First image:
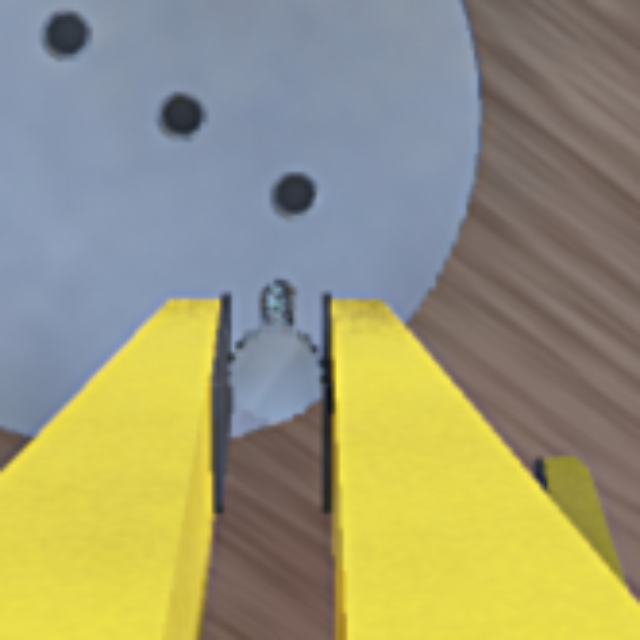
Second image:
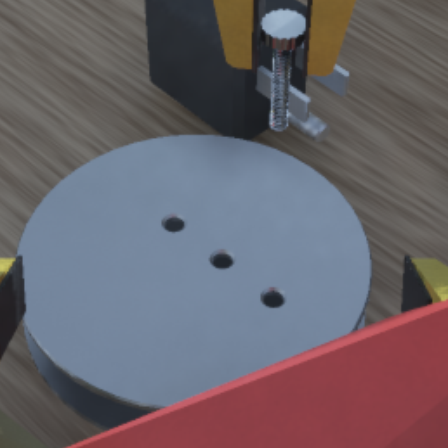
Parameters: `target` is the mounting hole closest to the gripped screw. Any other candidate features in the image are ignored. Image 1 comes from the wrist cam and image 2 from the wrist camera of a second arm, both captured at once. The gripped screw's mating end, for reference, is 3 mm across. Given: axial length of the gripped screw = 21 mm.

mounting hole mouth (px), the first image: [295, 196]
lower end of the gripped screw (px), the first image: [278, 294]
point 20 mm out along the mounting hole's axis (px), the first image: [293, 250]
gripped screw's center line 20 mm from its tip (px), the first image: [275, 371]
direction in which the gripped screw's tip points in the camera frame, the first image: [0.00, -0.33, 0.94]
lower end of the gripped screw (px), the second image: [278, 125]
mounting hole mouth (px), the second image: [273, 297]
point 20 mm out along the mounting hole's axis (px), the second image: [277, 231]
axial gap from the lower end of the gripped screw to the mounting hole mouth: 43.5 mm
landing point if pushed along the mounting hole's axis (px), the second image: [269, 285]
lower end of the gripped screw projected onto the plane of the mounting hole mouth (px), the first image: [284, 169]

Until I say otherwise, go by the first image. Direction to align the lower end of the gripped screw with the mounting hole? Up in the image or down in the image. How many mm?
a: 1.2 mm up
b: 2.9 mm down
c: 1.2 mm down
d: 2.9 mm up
b

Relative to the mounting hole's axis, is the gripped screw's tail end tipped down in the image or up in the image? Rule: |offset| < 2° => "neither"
neither

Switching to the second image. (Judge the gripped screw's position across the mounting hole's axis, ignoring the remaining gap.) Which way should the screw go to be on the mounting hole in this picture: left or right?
right

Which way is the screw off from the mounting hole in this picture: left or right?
left
